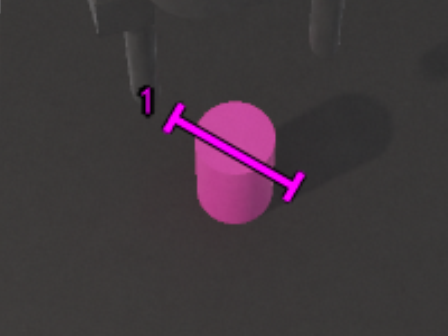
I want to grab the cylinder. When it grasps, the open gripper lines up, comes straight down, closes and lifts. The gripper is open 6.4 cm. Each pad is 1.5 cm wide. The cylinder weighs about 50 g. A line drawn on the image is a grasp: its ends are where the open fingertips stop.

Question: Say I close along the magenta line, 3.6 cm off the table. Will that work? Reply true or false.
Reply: true
